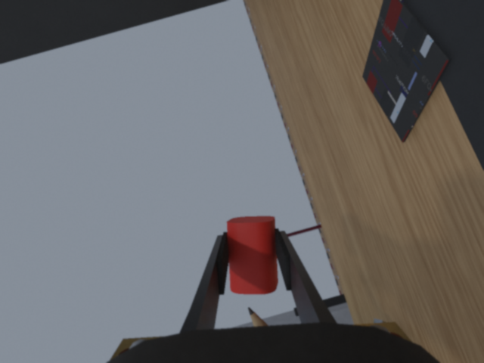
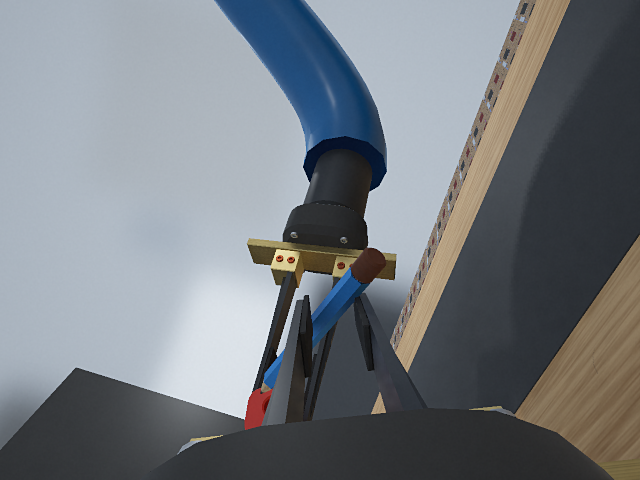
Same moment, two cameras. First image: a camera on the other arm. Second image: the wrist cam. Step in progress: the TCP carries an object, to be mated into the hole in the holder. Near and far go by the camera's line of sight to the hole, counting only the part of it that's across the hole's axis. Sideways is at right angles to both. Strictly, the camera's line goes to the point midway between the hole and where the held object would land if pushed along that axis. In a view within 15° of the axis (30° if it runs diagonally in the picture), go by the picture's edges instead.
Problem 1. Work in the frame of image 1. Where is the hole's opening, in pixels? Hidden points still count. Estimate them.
(257, 287)
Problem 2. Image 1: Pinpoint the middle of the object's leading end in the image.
(248, 307)
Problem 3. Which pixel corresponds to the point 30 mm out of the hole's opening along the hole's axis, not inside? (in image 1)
(260, 346)
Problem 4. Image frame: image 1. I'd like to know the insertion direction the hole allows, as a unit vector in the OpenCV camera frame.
[-0.05, -1.00, -0.01]
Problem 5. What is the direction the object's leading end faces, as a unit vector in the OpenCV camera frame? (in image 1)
[-0.56, -0.82, 0.14]
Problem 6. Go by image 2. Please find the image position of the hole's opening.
(273, 405)
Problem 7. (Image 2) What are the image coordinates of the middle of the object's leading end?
(261, 393)
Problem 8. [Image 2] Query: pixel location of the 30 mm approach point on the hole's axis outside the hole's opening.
(262, 375)
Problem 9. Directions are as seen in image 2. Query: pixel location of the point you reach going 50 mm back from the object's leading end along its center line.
(305, 340)
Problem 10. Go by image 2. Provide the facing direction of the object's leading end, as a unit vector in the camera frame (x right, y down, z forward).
[-0.45, 0.66, 0.60]
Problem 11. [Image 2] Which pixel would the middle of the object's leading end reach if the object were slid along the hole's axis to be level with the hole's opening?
(264, 401)
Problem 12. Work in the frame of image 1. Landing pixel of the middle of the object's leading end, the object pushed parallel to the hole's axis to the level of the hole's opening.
(247, 288)
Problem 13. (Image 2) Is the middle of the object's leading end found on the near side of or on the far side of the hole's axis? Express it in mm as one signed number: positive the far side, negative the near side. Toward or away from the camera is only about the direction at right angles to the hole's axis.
+3.9
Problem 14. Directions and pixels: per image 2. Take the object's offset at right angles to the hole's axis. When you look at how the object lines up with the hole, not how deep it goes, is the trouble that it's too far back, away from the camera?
Yes
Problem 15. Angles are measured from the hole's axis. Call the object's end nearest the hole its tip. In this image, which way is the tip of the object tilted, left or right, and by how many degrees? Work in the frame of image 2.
Left, 29.7 degrees
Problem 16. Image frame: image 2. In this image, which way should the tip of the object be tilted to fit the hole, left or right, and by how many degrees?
Right, 29.7 degrees
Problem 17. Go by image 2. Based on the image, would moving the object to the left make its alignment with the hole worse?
Yes
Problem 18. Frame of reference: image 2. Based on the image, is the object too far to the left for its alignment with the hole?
Yes
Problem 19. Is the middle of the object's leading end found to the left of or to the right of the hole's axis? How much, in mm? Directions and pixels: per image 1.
Left, 5.0 mm
